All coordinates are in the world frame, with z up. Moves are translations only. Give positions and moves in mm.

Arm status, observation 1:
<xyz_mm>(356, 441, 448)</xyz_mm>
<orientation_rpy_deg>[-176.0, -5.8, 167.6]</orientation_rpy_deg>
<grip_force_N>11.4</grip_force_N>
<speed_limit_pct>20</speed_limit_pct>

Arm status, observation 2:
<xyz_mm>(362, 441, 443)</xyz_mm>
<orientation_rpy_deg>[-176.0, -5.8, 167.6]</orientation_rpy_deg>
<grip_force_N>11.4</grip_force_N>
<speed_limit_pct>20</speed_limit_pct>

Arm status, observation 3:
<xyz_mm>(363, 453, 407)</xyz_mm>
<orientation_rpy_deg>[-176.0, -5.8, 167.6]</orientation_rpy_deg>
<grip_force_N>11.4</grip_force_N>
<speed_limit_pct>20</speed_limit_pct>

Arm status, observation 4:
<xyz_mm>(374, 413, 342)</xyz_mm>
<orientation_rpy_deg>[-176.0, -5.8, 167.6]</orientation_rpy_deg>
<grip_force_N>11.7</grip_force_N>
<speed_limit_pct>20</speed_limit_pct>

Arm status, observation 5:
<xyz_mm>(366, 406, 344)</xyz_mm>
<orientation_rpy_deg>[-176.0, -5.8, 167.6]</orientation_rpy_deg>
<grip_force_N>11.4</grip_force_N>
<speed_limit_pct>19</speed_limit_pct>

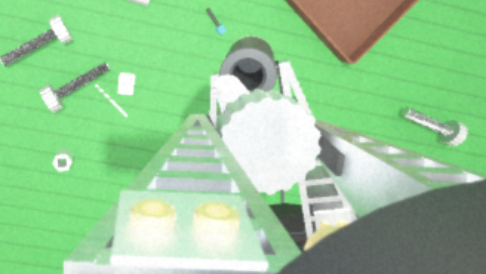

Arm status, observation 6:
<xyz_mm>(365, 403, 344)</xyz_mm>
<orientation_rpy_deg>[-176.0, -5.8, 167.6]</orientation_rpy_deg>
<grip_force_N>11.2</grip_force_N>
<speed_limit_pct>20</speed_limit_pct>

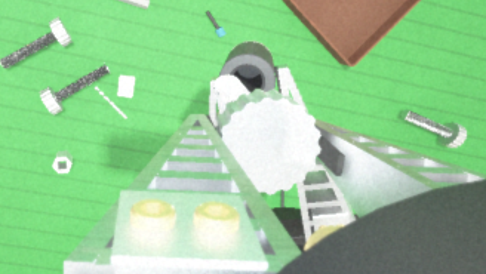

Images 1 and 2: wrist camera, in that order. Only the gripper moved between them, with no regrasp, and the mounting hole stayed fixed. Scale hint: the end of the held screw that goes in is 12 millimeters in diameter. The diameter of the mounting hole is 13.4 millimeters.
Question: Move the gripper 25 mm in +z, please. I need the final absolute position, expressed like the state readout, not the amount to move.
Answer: (365, 403, 369)
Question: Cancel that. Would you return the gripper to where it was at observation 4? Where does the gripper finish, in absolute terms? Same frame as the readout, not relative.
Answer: (374, 413, 342)
